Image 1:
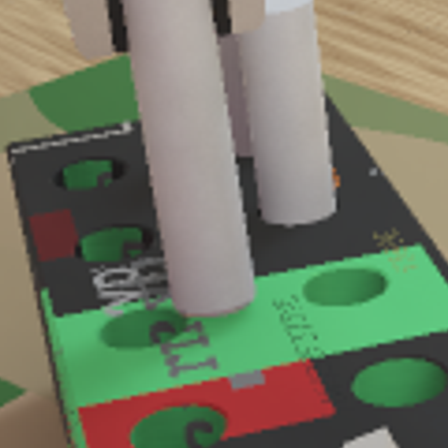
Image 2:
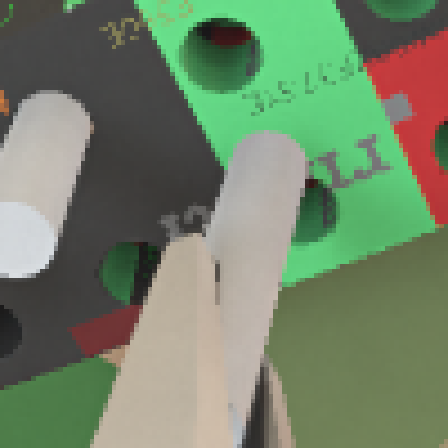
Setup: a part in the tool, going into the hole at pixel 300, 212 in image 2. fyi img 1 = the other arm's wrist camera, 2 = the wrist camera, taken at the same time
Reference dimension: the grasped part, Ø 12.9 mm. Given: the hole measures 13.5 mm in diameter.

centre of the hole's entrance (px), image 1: [142, 325]
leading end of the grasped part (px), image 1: [215, 304]
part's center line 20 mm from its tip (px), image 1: [194, 179]
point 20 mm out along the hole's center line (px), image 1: [121, 207]
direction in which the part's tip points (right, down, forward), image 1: [0.12, 0.93, 0.36]
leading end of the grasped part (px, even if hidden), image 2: [270, 161]
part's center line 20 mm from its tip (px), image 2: [252, 226]
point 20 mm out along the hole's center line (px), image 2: [300, 274]
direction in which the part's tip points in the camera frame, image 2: [0.17, -0.52, 0.84]
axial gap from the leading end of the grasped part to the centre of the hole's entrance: 1.0 mm
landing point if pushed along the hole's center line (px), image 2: [270, 158]
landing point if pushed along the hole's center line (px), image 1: [216, 309]
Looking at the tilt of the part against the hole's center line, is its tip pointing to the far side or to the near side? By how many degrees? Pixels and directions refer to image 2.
3 deg to the near side
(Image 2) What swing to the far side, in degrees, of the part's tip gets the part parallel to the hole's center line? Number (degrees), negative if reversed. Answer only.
3
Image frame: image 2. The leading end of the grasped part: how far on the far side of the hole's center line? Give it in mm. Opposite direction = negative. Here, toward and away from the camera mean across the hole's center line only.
-10.4
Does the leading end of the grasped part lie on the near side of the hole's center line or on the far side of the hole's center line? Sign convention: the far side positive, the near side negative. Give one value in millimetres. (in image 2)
-10.4
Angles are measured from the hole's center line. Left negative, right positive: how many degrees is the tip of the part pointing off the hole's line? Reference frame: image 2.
7°
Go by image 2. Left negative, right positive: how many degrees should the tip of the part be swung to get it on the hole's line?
-7°
